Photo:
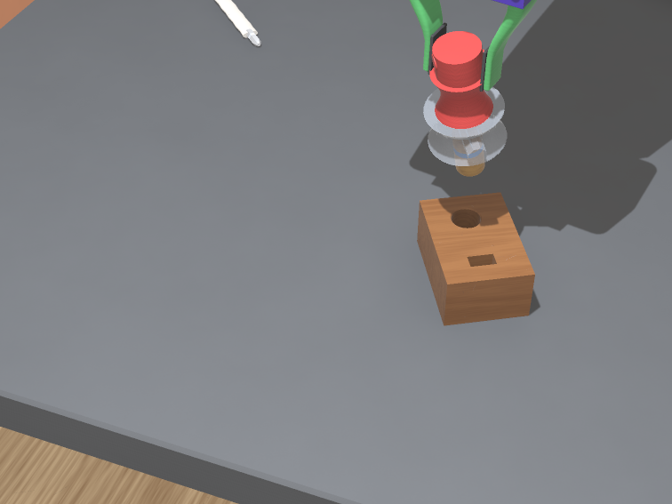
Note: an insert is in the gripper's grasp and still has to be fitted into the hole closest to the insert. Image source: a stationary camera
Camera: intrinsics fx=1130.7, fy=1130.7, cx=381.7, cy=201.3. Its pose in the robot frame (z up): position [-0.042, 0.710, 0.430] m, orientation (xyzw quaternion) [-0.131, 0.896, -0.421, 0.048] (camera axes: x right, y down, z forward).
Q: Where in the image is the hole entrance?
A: (466, 217)

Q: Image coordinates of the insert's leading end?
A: (470, 166)

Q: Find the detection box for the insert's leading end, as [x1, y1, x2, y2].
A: [456, 156, 484, 176]

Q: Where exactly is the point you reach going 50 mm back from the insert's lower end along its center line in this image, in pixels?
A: (462, 98)

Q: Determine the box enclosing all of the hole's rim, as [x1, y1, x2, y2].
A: [451, 208, 480, 227]

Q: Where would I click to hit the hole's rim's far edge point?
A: (467, 208)

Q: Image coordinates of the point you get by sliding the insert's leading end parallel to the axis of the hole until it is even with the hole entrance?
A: (466, 208)

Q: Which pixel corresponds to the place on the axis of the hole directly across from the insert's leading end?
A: (470, 175)

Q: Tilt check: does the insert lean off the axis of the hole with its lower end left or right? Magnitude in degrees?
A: right, 8 degrees

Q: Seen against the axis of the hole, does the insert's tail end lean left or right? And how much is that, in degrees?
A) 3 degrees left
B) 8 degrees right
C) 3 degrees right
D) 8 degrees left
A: D

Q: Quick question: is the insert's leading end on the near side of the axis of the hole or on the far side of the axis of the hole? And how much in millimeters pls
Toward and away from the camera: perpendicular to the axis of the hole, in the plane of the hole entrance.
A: far side, 8 mm

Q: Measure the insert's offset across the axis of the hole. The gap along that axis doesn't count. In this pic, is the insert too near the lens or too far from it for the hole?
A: Too far

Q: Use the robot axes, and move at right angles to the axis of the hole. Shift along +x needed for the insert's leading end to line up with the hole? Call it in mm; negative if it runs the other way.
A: -2

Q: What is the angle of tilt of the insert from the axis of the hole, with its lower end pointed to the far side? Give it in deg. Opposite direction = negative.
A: +10

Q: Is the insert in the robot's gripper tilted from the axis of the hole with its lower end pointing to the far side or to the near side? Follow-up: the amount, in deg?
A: far side, 10 degrees

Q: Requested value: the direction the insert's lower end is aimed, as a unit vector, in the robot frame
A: [-0.11, -0.19, -0.98]

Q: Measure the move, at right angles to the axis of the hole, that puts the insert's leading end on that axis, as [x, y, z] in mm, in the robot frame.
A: [-1.5, 7.6, 0.0]

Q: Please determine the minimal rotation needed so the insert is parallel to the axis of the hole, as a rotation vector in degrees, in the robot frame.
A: [11, -6, 0]

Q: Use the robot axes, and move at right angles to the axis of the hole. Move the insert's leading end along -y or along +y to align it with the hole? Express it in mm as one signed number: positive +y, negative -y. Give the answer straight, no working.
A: +8
